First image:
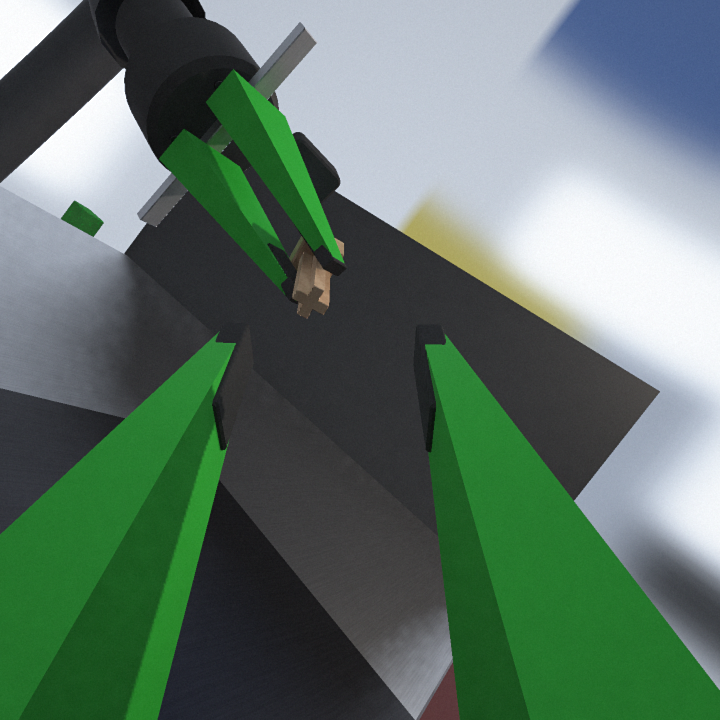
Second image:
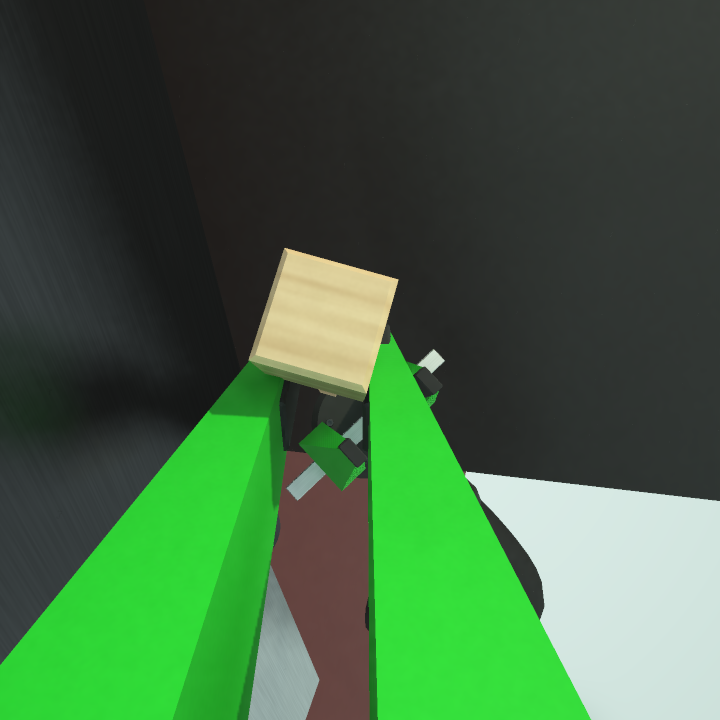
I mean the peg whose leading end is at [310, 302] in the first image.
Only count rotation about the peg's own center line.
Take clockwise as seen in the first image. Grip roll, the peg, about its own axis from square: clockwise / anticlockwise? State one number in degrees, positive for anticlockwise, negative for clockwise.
+15.2
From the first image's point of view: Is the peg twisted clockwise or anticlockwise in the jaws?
Anticlockwise
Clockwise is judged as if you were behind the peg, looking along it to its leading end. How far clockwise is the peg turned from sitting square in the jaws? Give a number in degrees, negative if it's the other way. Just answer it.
+15.2
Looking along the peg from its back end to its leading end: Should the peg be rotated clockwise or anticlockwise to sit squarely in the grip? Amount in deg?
15.2° anticlockwise
